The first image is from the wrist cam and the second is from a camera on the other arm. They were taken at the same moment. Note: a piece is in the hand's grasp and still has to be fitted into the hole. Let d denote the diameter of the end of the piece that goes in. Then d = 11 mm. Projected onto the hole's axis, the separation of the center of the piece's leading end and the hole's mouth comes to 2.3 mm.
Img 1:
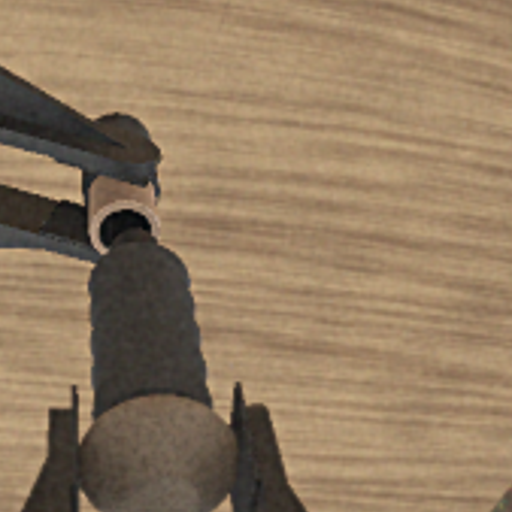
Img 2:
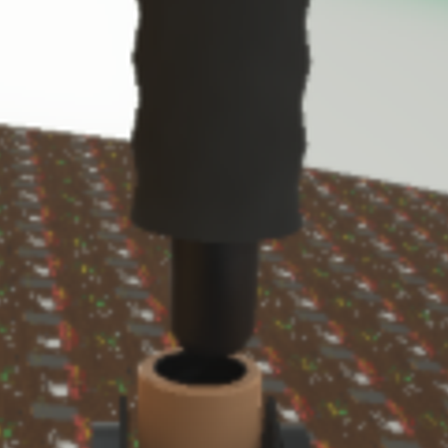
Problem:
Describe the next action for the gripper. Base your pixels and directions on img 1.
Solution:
Move the piece 1.8 mm left and 2.2 mm to the near side. Then guide it straight in.
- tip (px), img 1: (134, 245)
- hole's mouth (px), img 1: (125, 232)
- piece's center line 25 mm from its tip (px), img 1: (141, 308)
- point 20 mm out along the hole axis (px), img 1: (130, 280)
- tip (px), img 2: (211, 344)
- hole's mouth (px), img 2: (200, 367)
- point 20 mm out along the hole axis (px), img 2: (205, 214)
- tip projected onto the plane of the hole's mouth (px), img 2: (210, 360)
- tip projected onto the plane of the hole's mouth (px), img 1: (134, 240)
